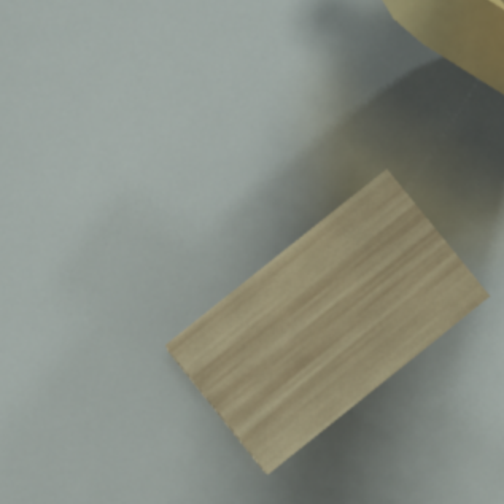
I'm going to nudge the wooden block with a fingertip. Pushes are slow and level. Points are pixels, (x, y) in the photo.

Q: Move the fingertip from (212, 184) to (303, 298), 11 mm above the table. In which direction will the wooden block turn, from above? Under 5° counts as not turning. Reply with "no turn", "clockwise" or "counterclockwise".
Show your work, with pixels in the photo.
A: In the photo, it goes mostly down.
The center of mass is at (324, 324).
The push's line passes through the center of mass.
Pushing down, through the center of mass, slides it with almost no turn.
Answer: no turn
